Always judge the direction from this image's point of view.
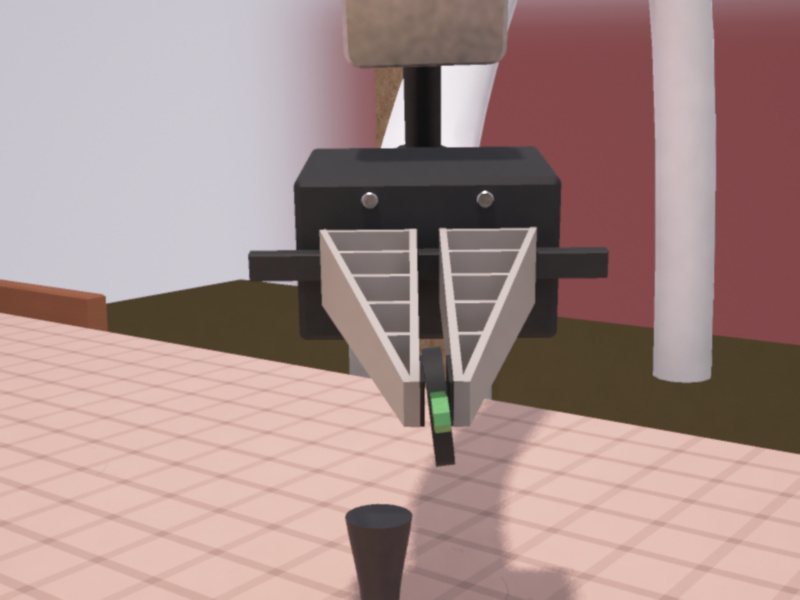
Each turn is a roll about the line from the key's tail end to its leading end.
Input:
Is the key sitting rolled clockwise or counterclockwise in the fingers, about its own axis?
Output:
counterclockwise
